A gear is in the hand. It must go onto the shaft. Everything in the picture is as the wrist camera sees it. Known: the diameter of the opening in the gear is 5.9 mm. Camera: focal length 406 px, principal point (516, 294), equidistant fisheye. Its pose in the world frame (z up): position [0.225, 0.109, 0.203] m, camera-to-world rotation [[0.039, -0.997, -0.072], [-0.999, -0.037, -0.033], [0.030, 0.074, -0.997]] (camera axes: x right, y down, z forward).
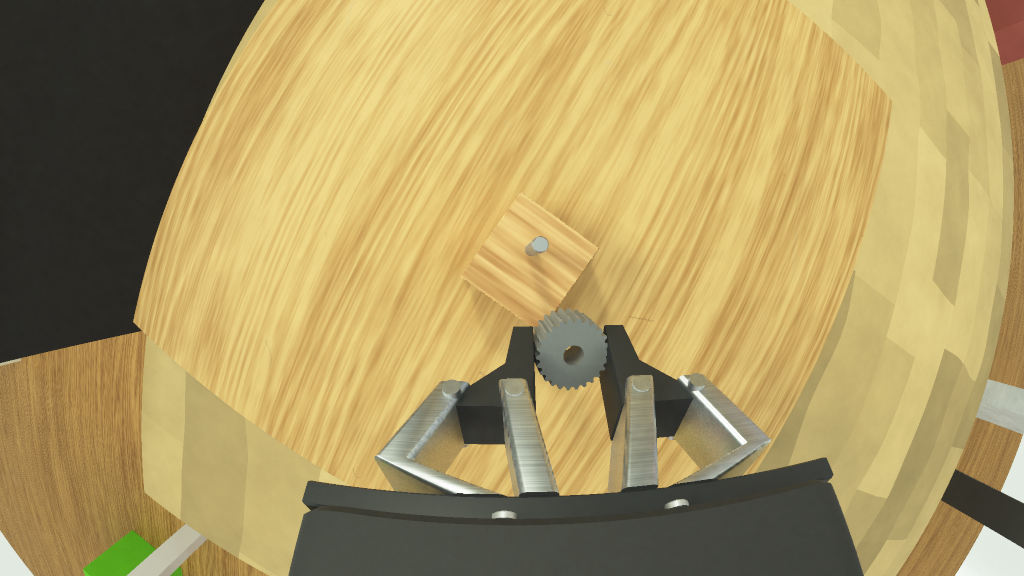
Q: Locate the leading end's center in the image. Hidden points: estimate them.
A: (563, 341)
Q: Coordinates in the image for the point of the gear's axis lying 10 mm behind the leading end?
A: (571, 352)
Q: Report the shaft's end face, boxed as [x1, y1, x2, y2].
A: [532, 236, 548, 252]
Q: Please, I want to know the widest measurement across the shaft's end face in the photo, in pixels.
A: 17 px
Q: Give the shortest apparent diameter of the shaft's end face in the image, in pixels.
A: 17 px
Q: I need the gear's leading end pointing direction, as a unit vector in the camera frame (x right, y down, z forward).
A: [-0.12, -0.21, 0.97]
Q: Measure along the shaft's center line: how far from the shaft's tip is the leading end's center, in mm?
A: Unclear when looking along the axis: probably 0 to 12 mm. A look from the side would settle it.
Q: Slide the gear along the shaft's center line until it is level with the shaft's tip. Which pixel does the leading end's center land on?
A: (559, 336)
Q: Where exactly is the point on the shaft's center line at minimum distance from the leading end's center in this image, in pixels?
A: (543, 242)
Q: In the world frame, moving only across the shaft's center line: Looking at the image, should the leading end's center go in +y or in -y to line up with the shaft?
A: +y
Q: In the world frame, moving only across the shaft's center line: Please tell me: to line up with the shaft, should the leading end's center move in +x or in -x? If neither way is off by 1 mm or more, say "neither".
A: +x
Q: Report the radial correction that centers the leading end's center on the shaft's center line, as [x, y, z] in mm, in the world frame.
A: [29.2, 7.4, 0.0]
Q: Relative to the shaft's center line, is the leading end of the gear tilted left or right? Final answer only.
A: left
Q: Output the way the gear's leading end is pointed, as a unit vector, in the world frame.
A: [0.13, 0.09, -0.99]
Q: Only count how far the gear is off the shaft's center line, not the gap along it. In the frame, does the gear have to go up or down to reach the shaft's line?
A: It has to go up in the frame.
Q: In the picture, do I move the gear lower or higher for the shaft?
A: Move it higher in the picture.
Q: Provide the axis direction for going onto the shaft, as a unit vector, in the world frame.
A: [0.00, 0.00, -1.00]
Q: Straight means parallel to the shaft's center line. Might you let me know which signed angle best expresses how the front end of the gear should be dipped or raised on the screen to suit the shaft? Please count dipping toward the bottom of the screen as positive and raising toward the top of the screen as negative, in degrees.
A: +8°
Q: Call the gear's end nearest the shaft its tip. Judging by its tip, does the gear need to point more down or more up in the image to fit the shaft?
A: down
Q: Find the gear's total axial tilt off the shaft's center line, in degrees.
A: 9 deg
